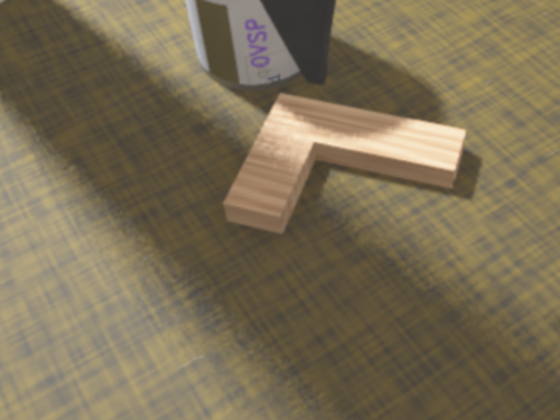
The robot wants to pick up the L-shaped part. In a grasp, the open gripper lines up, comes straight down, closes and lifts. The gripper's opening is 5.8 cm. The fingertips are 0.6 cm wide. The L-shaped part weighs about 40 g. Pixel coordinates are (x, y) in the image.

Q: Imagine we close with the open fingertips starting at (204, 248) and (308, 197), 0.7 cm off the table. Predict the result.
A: A finger catches its edge, and pushes it aside.
